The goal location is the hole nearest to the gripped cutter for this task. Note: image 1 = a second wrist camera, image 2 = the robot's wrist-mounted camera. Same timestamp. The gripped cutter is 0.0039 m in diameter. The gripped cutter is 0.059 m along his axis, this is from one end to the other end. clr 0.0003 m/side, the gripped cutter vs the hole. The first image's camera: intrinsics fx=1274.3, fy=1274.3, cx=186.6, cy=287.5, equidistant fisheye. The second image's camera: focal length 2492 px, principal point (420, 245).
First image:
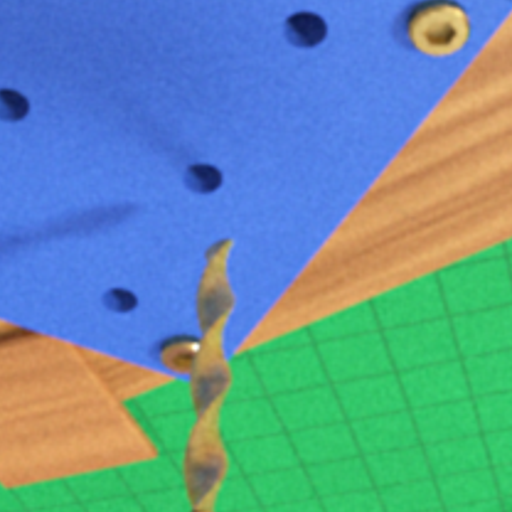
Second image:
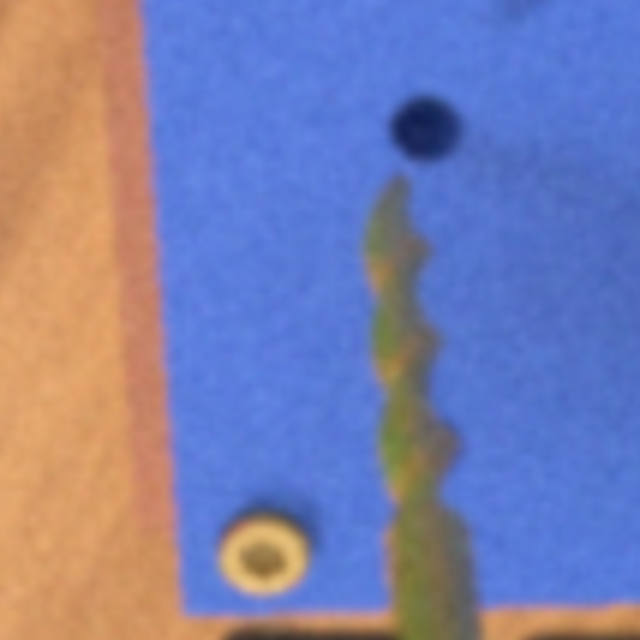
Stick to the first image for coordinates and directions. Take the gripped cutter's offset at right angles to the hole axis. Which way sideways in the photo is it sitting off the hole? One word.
right

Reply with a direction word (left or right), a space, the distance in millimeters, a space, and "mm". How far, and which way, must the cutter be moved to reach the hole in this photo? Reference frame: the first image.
left 1.9 mm

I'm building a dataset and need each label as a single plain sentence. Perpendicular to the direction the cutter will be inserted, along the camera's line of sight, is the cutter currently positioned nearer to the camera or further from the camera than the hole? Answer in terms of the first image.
It is positioned further from the camera.
